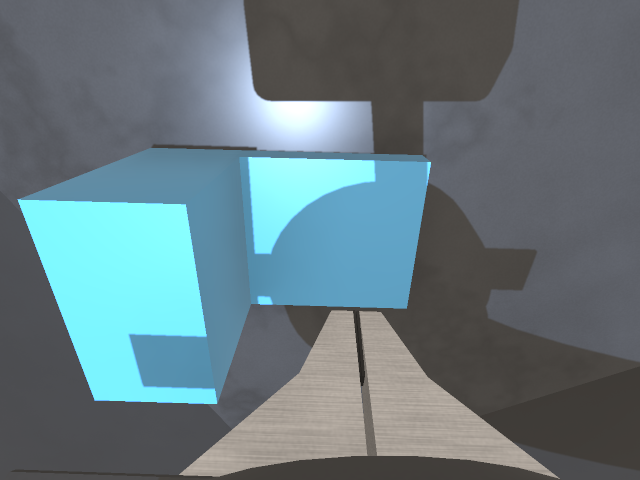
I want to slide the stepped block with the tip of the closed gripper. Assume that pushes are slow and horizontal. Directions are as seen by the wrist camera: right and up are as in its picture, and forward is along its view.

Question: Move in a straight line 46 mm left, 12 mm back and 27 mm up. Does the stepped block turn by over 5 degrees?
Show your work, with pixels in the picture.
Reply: The push goes from [355, 315] to [170, 213].
In the picture, it goes mostly left.
The center of mass is at [225, 252]. Projected to the push's height, it's at [199, 295].
The push's line passes above the center of mass.
Pushing left, above the center of mass, turns it counterclockwise.
Answer: Yes.

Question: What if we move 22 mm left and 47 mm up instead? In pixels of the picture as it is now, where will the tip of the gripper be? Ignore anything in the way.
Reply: [274, 146]

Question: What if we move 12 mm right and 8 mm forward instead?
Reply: [391, 309]

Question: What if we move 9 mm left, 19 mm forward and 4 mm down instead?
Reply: [321, 315]
